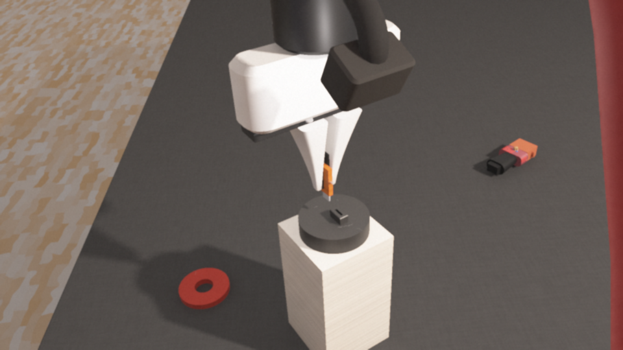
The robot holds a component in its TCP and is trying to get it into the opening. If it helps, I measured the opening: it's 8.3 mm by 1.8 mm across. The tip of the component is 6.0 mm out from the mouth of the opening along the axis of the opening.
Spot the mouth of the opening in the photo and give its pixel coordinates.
(338, 212)
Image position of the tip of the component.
(326, 198)
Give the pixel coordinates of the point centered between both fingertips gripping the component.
(324, 186)
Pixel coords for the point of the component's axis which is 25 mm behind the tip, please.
(325, 170)
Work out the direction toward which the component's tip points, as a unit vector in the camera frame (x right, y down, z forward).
[0.05, 0.81, 0.58]
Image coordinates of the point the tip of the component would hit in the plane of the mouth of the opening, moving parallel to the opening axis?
(326, 205)
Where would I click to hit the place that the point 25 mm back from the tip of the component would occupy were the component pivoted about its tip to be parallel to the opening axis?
(325, 170)
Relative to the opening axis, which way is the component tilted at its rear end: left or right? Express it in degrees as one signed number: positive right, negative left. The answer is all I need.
0.0
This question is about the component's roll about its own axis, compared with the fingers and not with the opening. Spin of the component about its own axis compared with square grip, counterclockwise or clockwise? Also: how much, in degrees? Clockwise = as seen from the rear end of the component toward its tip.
Can't tell exactly from this view: probably between 27.0 degrees clockwise and 8.0 degrees counterclockwise. I'd look again from closer, or from another side.
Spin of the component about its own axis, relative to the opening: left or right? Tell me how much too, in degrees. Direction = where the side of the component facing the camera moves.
Can't tell exactly from this view: probably between 19.0 degrees left and 15.0 degrees right. I'd look again from closer, or from another side.
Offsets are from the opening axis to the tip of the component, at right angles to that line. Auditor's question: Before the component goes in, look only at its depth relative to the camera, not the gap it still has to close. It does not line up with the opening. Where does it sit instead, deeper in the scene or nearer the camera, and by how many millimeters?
Deeper in the scene, 8.7 mm
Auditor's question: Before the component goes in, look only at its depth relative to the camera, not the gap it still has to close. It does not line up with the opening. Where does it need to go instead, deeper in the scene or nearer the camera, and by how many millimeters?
Nearer the camera, 8.7 mm
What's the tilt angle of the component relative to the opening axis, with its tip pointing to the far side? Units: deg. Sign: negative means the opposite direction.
0.0
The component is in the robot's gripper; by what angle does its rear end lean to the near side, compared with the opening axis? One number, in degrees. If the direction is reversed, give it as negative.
0.0
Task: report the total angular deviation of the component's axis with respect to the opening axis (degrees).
0.0 degrees
